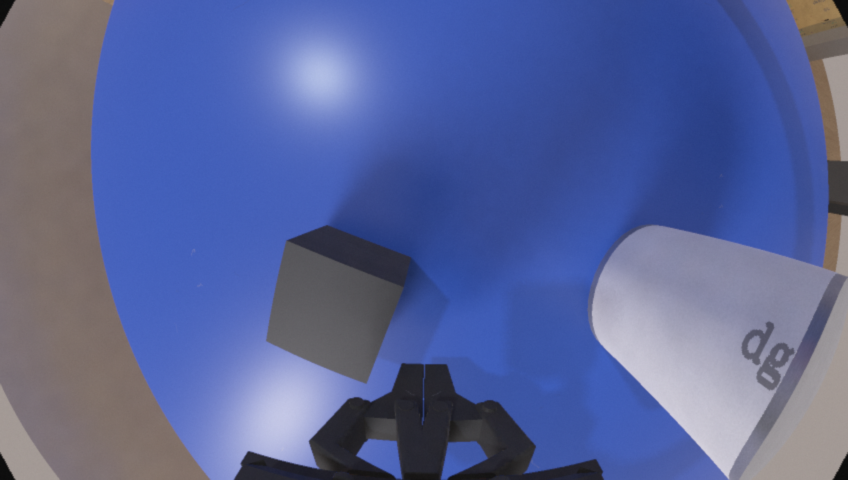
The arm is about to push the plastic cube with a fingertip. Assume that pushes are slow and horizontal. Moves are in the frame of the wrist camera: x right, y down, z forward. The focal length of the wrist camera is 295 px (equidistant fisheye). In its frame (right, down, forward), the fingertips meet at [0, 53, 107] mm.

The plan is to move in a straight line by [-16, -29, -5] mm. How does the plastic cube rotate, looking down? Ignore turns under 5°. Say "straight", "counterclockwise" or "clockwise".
counterclockwise
